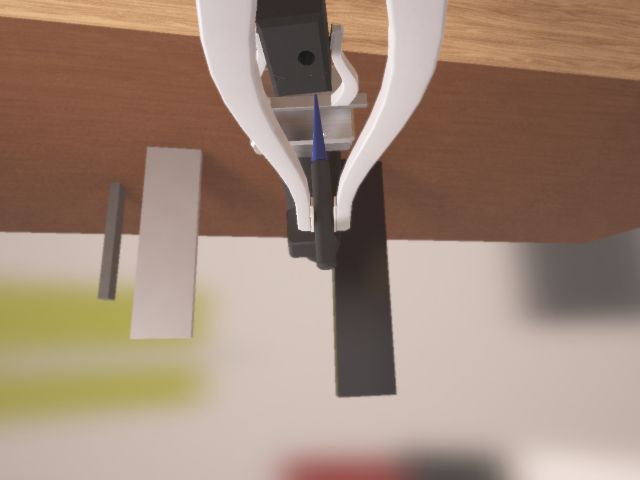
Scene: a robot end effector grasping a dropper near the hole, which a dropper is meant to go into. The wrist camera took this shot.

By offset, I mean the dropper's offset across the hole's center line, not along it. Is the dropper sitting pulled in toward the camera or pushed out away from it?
Pulled in toward the camera, 1.8 mm.

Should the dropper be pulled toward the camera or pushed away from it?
pushed

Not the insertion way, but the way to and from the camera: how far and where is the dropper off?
1.8 mm too close to the camera

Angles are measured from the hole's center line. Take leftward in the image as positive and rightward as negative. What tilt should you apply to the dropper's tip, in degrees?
-3°

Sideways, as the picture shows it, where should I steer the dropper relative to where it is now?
Further left

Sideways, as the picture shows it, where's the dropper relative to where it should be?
Too far right

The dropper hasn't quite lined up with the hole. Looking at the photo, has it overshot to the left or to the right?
It has overshot to the right.

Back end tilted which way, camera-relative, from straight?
Away from the camera.

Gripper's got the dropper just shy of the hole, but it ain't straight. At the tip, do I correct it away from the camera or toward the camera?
Away
